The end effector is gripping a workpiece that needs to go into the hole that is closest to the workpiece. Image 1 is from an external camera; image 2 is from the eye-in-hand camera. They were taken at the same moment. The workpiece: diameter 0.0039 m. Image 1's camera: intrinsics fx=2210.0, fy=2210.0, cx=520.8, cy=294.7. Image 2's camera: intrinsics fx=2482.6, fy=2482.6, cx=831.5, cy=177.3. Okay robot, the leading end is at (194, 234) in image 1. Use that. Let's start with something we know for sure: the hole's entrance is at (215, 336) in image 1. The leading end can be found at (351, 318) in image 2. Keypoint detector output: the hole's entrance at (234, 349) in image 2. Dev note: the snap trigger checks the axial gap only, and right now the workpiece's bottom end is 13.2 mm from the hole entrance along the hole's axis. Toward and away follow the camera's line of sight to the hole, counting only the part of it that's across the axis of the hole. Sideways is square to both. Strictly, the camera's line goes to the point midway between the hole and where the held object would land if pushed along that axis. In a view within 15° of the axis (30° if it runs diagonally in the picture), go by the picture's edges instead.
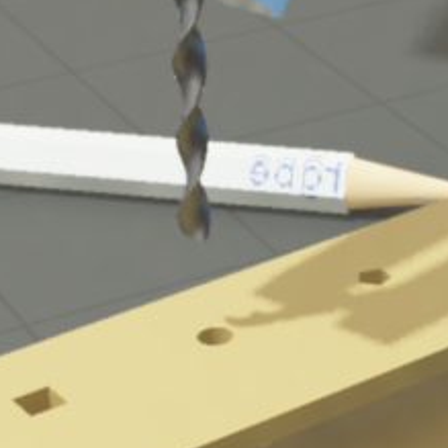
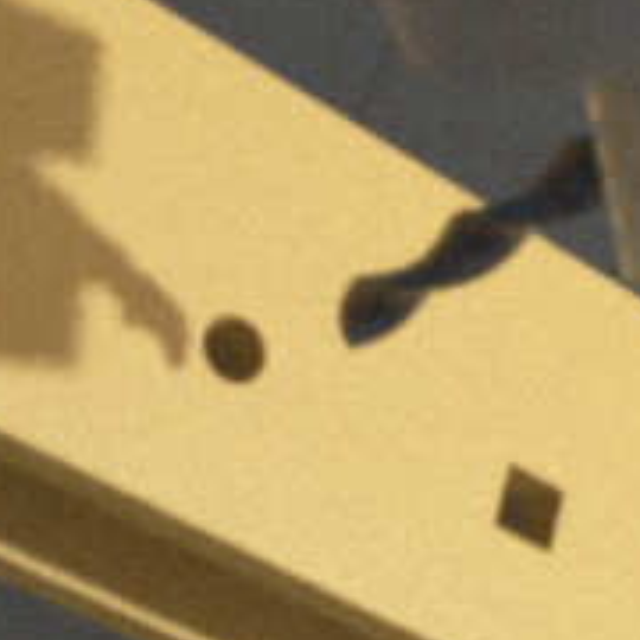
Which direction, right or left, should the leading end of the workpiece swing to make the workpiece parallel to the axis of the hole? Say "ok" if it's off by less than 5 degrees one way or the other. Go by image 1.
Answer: ok

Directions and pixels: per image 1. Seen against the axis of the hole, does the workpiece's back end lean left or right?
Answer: right
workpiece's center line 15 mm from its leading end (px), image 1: (191, 120)

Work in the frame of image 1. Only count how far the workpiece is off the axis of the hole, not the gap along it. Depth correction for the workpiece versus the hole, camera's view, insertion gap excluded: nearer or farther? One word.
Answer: nearer

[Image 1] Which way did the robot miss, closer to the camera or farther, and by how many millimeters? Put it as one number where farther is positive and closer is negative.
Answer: +2 mm

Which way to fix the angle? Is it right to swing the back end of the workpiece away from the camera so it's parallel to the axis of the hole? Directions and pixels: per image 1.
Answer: yes

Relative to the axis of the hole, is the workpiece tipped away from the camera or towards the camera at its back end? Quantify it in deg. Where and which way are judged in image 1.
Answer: 2 degrees towards
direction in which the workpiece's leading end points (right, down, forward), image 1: [-0.05, 0.86, 0.52]
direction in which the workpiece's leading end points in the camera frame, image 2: [-0.68, 0.38, 0.63]
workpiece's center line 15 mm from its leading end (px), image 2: (504, 222)
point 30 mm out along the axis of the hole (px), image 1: (198, 109)
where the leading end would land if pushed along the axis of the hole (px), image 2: (232, 382)

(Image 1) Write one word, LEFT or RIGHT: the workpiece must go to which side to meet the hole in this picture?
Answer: RIGHT

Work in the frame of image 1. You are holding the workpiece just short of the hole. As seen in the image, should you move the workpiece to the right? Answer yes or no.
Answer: Yes
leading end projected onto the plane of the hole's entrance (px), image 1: (201, 330)

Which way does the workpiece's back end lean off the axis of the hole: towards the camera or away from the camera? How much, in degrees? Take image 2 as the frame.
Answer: 2 degrees away

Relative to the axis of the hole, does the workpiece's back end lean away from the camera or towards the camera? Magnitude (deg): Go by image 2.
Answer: 2 degrees away
